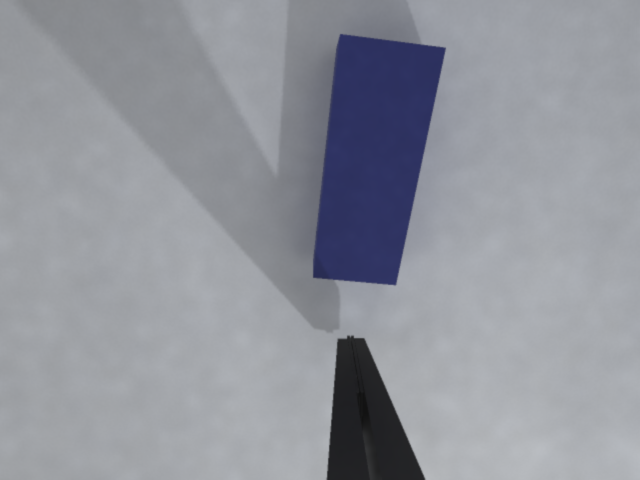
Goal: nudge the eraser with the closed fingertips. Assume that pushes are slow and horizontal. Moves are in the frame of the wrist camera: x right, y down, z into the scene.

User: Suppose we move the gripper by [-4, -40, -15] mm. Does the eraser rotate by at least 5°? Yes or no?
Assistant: Yes
